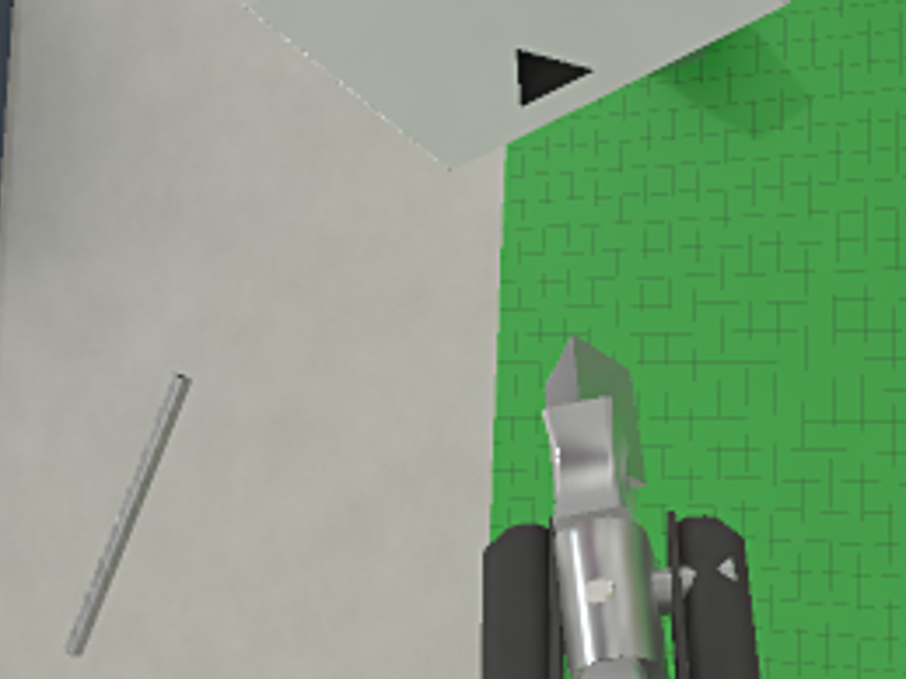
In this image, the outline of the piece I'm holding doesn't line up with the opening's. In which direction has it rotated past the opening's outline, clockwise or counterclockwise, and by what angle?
Clockwise, 20.4°.

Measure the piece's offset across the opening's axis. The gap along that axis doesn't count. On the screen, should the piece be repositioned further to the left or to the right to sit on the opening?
It should be repositioned further to the right.

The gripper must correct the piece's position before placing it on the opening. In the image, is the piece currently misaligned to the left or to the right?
To the left

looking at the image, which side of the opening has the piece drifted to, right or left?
left

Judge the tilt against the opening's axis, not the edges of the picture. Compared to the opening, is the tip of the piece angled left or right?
Right.

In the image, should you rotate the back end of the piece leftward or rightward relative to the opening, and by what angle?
Rightward, 1.7°

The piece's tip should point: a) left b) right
a

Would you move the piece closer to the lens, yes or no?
Yes

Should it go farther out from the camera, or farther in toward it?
Farther in toward the camera, 3.1 mm.

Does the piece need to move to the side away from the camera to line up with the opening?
No

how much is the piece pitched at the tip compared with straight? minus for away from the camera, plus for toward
-8.7°
